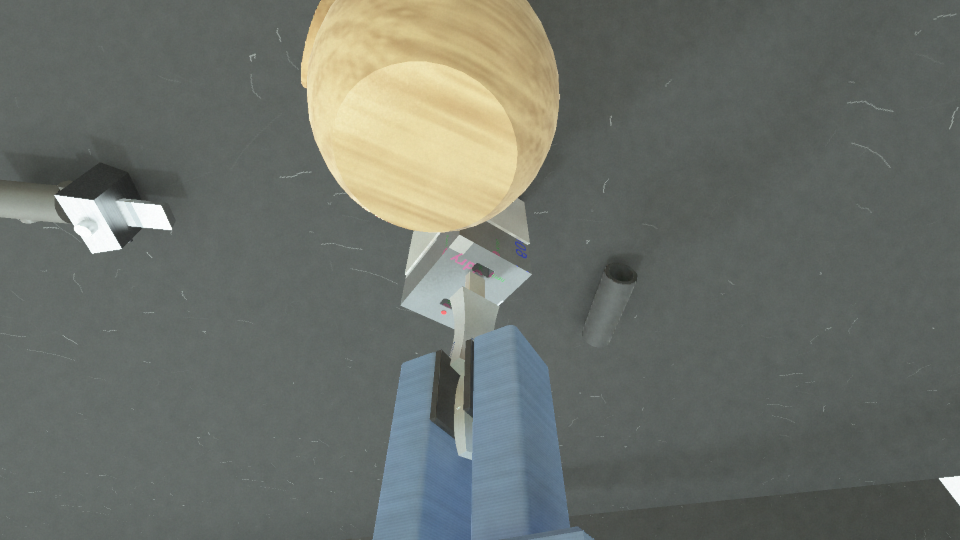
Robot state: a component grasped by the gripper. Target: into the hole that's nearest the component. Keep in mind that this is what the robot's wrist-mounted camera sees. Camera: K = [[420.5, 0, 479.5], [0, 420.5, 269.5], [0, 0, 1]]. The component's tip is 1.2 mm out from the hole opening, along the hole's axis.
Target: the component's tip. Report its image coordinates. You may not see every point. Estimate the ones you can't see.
(475, 277)
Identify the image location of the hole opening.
(483, 270)
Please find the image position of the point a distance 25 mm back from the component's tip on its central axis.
(474, 333)
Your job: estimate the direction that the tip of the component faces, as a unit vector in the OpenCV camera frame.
[0.00, -0.67, 0.74]
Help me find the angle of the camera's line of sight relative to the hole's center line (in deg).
42 degrees
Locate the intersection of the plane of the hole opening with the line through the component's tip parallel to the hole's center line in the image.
(475, 275)
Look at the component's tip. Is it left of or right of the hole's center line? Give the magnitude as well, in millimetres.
Left, 3 mm
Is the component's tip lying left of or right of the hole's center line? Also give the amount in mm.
Left, 3 mm
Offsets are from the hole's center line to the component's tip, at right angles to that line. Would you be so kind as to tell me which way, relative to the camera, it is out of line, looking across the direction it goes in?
Away from the camera
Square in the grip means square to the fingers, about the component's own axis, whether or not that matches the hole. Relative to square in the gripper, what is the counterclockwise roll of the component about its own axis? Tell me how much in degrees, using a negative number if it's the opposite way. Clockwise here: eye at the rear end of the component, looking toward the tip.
+22
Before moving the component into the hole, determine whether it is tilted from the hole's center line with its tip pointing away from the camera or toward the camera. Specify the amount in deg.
0 degrees
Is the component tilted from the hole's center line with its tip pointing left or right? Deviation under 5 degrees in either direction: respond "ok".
ok
